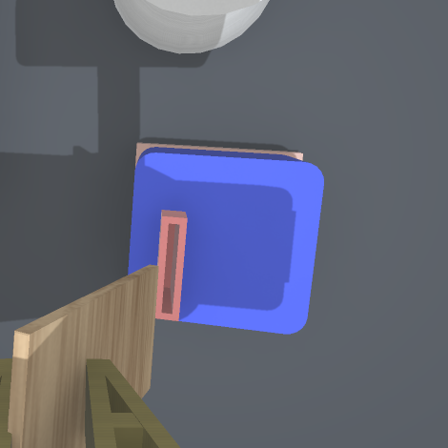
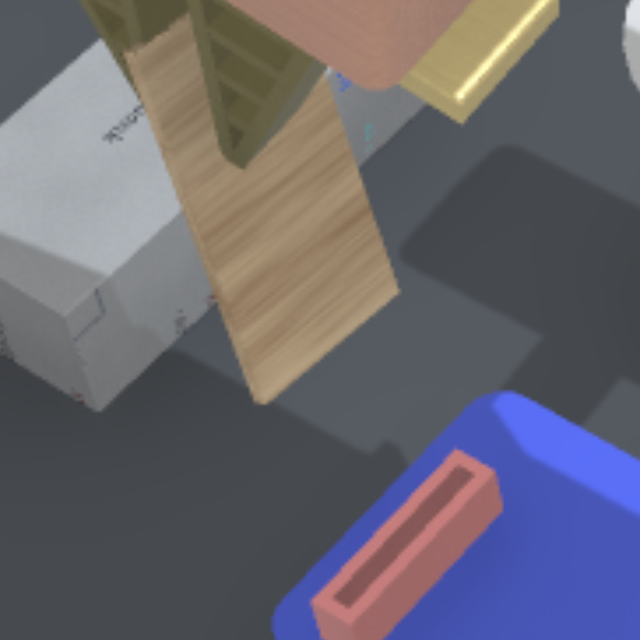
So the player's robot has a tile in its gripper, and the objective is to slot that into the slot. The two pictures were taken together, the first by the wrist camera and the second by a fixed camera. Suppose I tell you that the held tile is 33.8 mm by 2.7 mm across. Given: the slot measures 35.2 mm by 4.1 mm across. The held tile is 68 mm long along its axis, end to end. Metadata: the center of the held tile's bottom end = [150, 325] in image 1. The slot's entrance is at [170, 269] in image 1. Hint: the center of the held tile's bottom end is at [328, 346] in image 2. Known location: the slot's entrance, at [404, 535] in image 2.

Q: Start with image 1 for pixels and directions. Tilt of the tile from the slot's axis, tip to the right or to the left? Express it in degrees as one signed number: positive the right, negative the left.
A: 16
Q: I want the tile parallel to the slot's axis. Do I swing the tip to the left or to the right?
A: left
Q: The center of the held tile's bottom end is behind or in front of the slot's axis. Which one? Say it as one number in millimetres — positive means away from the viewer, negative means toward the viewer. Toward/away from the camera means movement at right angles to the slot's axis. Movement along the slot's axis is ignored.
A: -0.4
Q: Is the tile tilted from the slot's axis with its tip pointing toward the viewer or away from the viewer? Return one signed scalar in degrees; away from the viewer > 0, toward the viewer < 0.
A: 10
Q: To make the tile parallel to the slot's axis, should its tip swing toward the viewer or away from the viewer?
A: toward
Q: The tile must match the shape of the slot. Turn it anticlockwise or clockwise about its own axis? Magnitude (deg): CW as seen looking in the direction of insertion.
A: clockwise, 1°
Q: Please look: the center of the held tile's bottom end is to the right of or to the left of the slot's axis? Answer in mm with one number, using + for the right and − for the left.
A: -7.0
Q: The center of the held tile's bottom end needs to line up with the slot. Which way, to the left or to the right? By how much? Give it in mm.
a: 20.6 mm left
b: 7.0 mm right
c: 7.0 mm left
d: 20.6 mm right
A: b
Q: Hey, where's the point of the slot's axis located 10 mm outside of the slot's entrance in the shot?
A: [171, 278]
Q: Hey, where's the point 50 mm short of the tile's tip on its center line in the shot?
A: [69, 397]
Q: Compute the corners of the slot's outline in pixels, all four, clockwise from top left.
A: [168, 223], [179, 224], [172, 314], [161, 312]
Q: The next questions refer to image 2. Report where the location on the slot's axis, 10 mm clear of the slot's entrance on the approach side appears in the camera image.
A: [396, 502]
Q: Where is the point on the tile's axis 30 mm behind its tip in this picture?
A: [275, 199]
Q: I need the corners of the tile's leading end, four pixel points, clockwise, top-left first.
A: [254, 402], [388, 289], [399, 293], [265, 405]
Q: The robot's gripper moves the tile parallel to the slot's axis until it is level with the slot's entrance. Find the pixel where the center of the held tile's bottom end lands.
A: [373, 519]
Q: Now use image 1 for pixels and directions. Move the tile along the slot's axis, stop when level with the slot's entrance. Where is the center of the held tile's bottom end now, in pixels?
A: [151, 268]
